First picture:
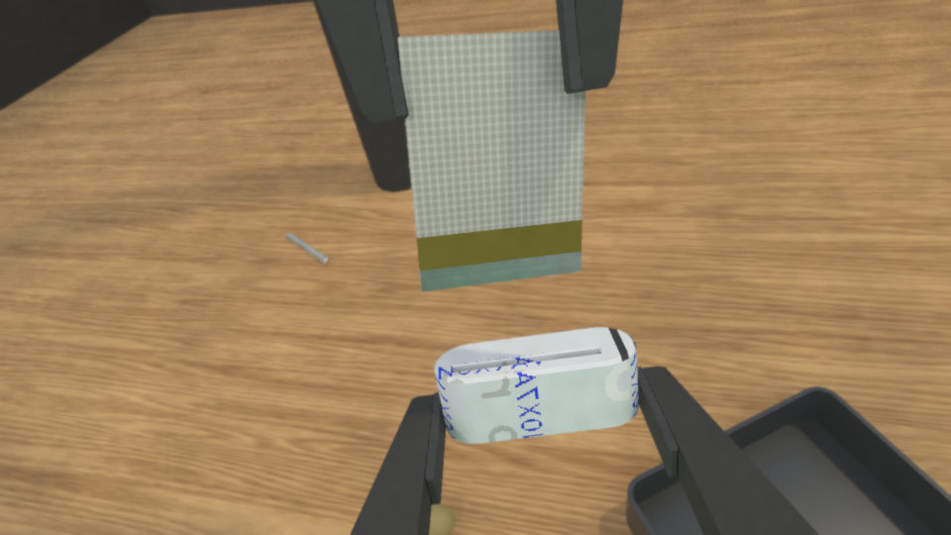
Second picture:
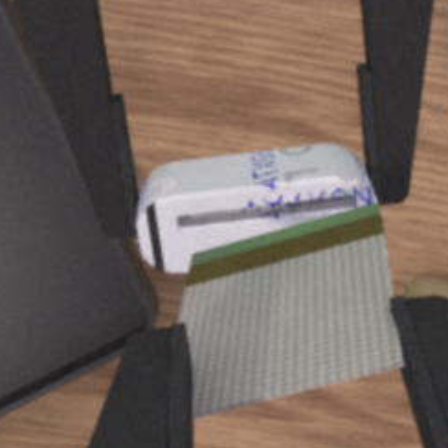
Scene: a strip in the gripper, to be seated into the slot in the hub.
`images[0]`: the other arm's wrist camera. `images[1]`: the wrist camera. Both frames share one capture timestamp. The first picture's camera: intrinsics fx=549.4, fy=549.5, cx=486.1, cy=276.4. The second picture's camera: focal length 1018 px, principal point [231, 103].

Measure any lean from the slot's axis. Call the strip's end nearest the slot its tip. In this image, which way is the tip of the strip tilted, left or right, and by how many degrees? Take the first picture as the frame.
Left, 5.8 degrees
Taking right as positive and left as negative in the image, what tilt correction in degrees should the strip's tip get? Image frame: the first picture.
5.8°
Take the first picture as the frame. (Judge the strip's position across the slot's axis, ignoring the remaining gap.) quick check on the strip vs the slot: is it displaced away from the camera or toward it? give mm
toward the camera, 6.8 mm
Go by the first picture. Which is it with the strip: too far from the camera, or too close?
Too close to the camera, 6.8 mm.
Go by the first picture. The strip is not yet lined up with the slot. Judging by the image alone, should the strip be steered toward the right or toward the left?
Toward the right
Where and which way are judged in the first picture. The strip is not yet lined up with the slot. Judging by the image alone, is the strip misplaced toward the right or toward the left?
Toward the left
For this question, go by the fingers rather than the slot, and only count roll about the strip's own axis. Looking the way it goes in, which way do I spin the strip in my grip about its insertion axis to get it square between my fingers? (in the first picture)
Clockwise
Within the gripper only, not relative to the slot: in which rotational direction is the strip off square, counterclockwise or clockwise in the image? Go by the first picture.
Counterclockwise
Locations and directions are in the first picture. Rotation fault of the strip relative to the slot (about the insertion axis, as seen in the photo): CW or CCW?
CCW
